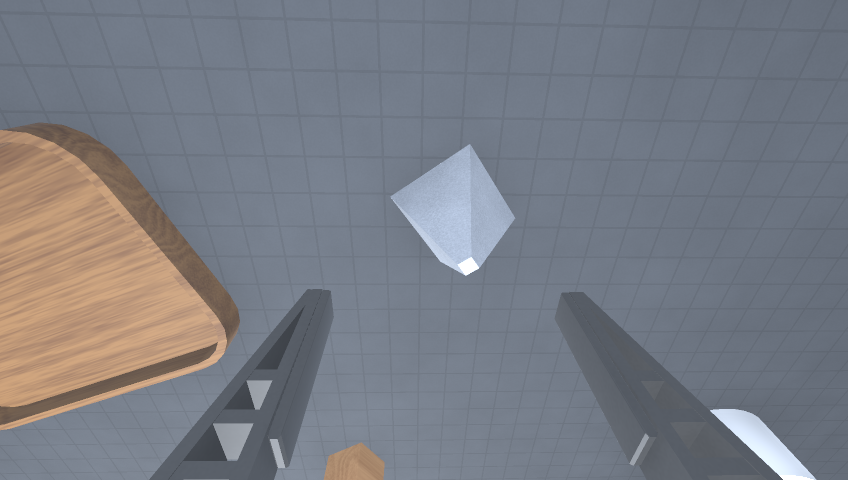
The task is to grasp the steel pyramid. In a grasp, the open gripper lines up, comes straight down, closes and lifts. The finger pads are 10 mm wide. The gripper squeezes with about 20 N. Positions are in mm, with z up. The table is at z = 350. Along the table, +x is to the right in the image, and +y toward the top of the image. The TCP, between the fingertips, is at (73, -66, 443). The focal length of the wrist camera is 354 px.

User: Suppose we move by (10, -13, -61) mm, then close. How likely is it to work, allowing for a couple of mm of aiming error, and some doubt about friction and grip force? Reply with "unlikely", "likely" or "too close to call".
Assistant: too close to call
